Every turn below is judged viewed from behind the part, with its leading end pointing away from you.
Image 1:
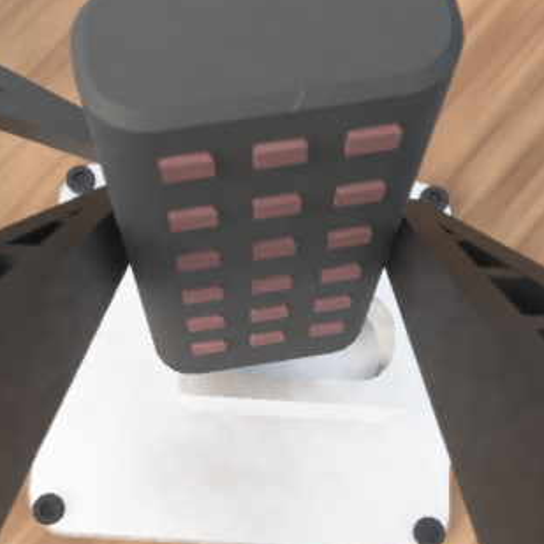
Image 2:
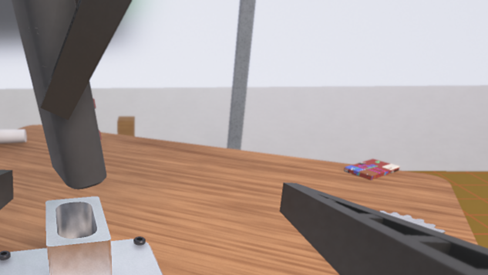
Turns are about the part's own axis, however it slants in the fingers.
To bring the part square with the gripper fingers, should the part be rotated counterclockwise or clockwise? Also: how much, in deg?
Clockwise, 12°
